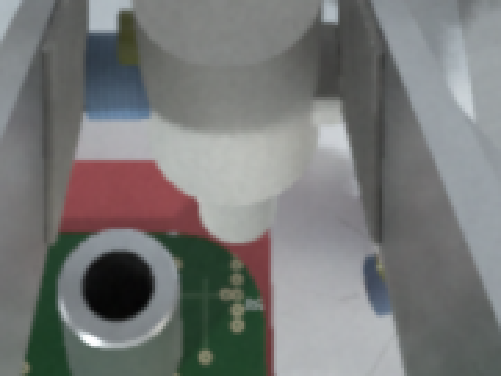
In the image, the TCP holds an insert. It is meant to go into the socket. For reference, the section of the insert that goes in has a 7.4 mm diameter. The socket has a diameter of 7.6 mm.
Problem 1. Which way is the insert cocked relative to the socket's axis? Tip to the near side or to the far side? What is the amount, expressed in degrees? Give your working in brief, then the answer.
Tip at (237, 208)
30 mm back along its center line: (228, 18)
If it were straight, that would be at (242, 27)
The difference has a component of 10.3 px to the far side
At about 10.44 px/mm, that's 10.3 / 10.44 = 1.0 mm
Its rear end leans asin(1.0 / 30) = 2° that way, so its tip points to the near side
So: Near side, 2°
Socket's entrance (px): (118, 285)
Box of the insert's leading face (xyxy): [199, 174, 276, 244]
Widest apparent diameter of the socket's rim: 75 px
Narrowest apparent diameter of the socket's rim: 71 px
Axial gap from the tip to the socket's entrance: 15.7 mm
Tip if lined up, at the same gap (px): (110, 210)
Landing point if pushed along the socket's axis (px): (236, 283)
